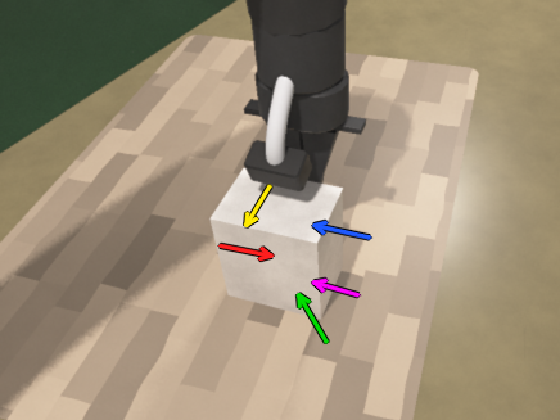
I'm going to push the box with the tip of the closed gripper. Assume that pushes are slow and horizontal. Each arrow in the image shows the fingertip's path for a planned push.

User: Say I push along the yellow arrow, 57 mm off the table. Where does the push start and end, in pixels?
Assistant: From (269, 186) to (246, 224)

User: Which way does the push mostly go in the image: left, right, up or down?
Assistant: down

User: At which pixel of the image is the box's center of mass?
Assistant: (282, 244)

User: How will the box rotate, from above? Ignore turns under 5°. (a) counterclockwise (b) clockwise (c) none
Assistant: a
